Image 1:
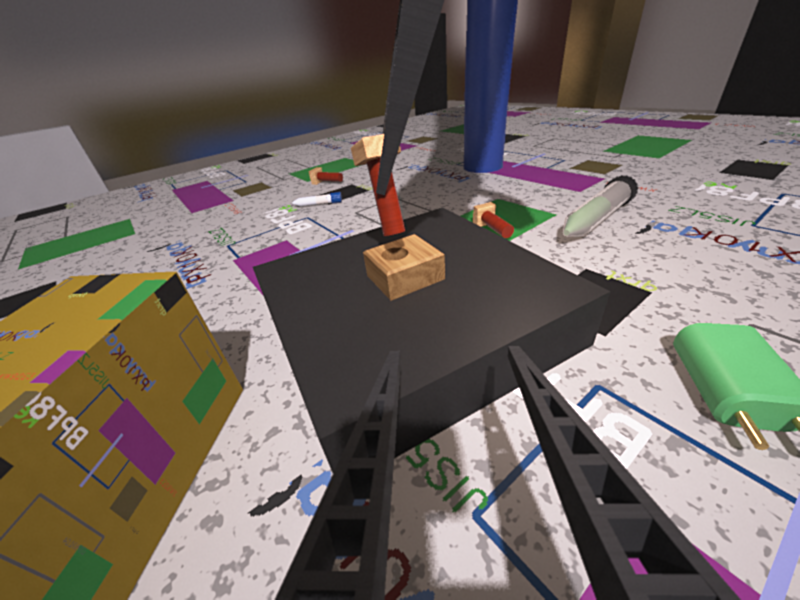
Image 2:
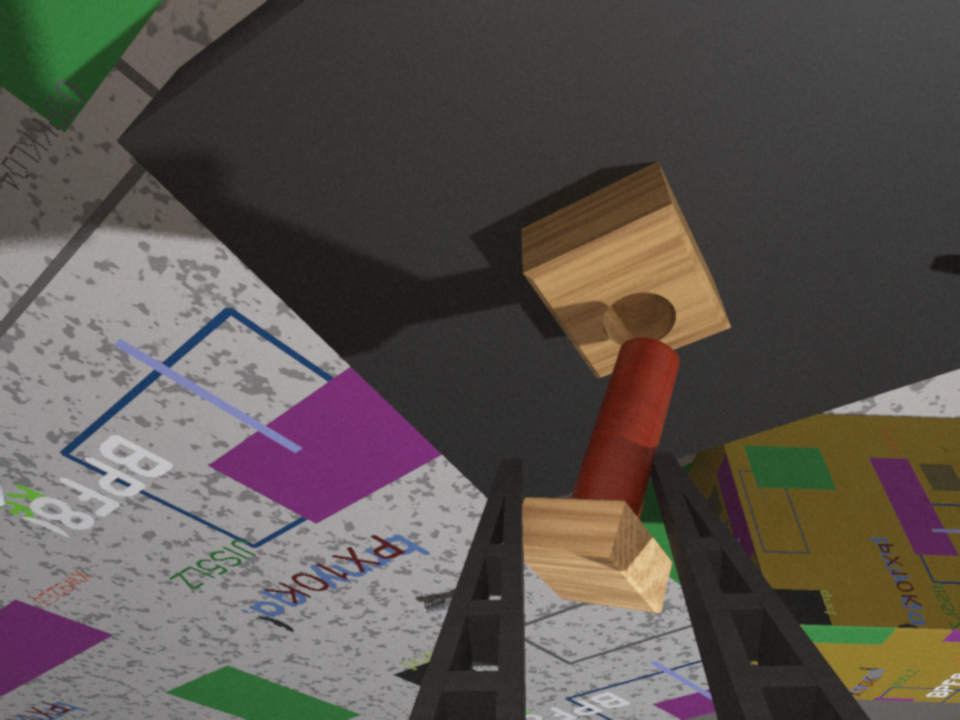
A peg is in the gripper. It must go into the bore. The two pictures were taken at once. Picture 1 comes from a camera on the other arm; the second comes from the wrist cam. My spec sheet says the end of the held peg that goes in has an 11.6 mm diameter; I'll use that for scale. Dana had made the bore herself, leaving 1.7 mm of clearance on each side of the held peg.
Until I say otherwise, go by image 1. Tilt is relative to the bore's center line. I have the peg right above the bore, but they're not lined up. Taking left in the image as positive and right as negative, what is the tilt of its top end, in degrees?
6°

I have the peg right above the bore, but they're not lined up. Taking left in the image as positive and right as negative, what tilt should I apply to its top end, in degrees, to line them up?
-6°

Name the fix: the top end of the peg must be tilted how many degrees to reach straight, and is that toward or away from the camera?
21 degrees toward the camera
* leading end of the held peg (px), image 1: [394, 233]
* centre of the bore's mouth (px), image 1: [394, 253]
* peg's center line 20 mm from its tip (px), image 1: [385, 194]
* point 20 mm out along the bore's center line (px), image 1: [390, 219]
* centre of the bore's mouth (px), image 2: [639, 320]
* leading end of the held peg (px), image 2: [648, 357]
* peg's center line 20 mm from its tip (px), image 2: [623, 442]
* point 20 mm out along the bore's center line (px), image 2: [654, 391]
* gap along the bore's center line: 12 mm
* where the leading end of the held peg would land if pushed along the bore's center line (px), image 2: [639, 316]
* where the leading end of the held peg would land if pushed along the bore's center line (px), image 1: [396, 253]

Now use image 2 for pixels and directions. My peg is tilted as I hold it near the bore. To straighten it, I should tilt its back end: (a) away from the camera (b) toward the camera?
b

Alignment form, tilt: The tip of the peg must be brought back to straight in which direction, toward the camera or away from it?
The tip must be brought back 2° away from the camera.

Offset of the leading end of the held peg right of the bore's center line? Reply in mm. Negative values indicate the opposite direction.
0
